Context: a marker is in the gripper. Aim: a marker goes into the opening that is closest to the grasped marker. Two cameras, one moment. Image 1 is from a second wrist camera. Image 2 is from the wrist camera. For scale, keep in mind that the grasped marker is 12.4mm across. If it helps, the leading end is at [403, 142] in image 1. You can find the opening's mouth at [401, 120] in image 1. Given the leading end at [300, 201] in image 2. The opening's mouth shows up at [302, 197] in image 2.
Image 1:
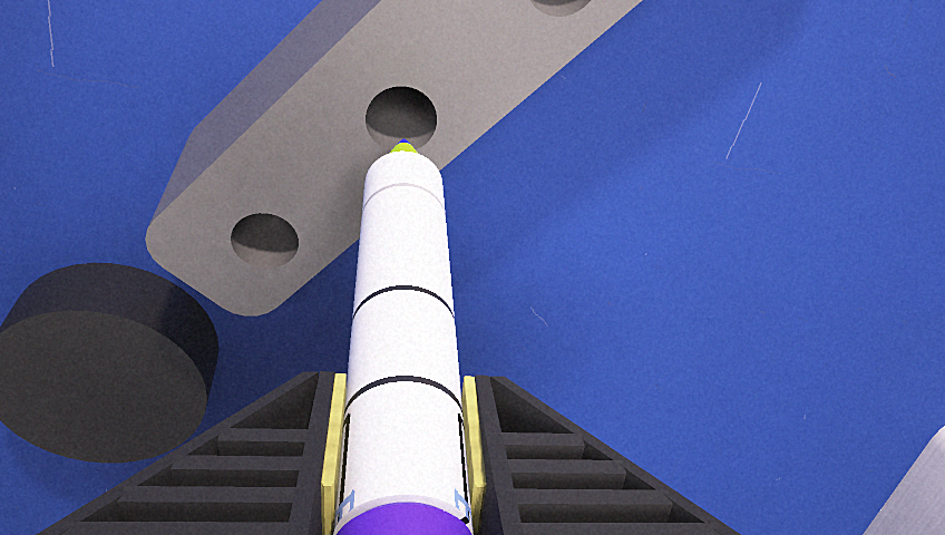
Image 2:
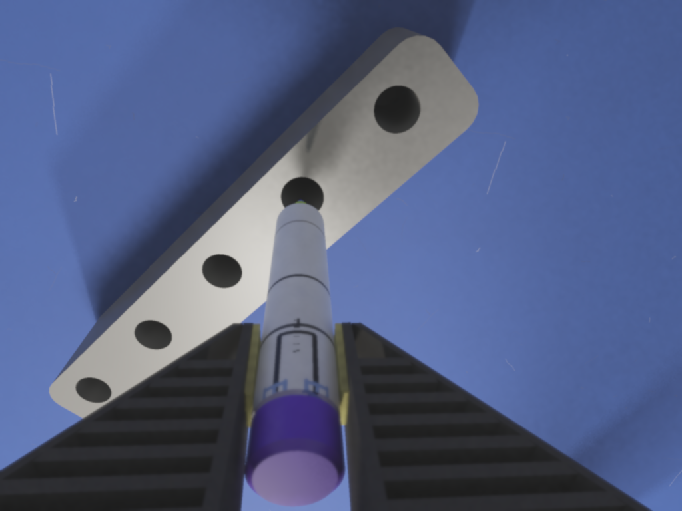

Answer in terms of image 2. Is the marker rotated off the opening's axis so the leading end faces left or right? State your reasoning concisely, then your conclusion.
Leading end at [300, 201]
50 mm back along its center line: [298, 297]
If it were straight, that would be at [288, 297]
The difference has a component of 10.8 px right
At about 5.11 px/mm, that's 10.8 / 5.11 = 2.1 mm
Its back end leans asin(2.1 / 50) = 2° that way, so its leading end points left
Answer: left

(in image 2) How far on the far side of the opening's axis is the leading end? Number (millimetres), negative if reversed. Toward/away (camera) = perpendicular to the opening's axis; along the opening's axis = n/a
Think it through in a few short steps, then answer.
Image 2: leading end at [300, 201], opening at [302, 197]
Image 1: leading end at [403, 142], opening at [401, 120]
Let g be the gap along the axis, d the offset away from image 2's camera, and s the offset to the right in image 2
s ≈ -0.4 mm
In image 2 it looks 1.3 mm out along the axis: 0.37 g + 0.93 d = 1.3
In image 1 it looks 3.8 mm out along the axis: 0.41 g - 0.89 d - 0.22 s = 3.8
Solving: g = 6.5 mm, d = -1.2 mm
Answer: -1.2

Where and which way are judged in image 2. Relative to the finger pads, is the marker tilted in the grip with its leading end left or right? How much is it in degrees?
0 deg

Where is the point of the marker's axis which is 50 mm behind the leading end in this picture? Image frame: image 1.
[403, 319]

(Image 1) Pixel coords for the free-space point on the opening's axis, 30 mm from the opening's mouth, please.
[409, 202]

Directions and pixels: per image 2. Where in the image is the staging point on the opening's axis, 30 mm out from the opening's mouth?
[296, 242]

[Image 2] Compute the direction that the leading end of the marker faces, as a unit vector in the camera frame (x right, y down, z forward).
[-0.07, -0.48, 0.88]

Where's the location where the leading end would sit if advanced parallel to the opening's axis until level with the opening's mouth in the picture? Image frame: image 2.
[301, 193]

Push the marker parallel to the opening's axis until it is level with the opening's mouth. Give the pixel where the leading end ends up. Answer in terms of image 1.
[402, 126]
